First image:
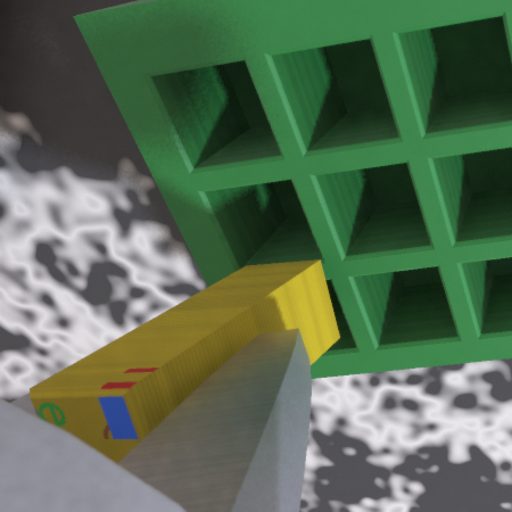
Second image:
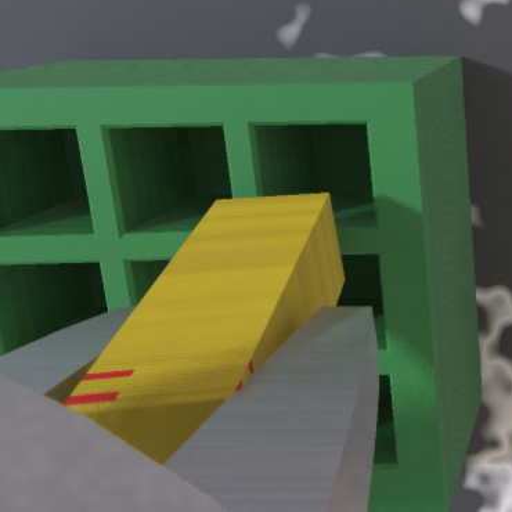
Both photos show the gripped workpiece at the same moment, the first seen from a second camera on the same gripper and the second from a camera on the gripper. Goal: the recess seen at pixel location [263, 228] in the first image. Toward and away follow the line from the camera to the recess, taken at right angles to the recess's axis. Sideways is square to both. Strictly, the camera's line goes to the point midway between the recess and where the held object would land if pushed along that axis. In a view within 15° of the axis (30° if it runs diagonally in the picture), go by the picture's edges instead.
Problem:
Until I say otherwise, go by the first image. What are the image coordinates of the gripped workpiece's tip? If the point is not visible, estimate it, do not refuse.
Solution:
(295,299)

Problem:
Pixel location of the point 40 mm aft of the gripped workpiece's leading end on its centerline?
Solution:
(104,440)

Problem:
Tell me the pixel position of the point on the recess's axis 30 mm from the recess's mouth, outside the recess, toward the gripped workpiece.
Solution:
(161,335)

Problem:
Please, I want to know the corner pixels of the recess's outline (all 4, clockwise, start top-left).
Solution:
(202,193), (289,180), (321,261), (238,271)

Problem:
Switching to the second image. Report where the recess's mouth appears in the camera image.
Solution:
(328,305)

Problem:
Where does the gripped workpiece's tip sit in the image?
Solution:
(284,238)

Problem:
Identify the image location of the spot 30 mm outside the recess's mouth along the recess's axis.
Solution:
(236,415)

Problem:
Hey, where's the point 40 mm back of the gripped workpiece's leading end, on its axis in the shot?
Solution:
(174,448)

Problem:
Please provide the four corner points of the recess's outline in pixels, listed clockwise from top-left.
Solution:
(269,258), (377,255), (386,351), (281,355)

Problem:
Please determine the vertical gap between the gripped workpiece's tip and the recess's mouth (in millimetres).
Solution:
5 mm

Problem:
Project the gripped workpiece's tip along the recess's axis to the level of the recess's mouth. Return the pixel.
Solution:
(297,228)

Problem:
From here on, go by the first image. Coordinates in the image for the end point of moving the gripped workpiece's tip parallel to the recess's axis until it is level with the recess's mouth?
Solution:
(305,285)

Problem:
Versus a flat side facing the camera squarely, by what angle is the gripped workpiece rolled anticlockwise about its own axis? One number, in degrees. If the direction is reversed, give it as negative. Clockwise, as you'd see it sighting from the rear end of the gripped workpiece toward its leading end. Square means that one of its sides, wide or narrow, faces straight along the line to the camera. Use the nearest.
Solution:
-28

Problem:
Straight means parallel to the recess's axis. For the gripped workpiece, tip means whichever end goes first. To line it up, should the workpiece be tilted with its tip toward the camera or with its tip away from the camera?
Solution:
Tilt it 2° with its tip toward the camera.

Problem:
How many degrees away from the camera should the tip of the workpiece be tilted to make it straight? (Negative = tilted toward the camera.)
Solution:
-2°

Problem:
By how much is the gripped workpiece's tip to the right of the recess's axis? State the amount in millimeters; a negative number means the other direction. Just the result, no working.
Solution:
+12

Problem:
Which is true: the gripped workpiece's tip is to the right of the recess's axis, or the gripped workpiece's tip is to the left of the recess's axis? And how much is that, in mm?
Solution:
Right, 12 mm

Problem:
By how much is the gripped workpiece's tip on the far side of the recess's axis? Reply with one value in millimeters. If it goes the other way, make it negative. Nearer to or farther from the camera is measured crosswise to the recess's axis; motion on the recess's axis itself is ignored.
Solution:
+5

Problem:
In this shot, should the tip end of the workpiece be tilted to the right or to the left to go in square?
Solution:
It should be tilted to the left.

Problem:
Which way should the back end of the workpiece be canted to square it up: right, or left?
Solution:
It should be canted right.

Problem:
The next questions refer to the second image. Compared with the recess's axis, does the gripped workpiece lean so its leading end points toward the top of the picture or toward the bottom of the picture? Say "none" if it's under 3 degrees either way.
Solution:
Up

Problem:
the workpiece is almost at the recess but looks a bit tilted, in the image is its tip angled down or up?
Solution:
its tip is angled up.

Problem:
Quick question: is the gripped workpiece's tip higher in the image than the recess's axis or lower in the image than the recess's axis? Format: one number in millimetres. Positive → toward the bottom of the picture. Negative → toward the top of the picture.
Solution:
-13

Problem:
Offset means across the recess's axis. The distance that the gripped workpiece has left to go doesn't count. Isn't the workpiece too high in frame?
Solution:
Yes

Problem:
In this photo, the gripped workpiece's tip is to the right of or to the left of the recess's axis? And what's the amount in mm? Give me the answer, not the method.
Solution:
Left, 3 mm
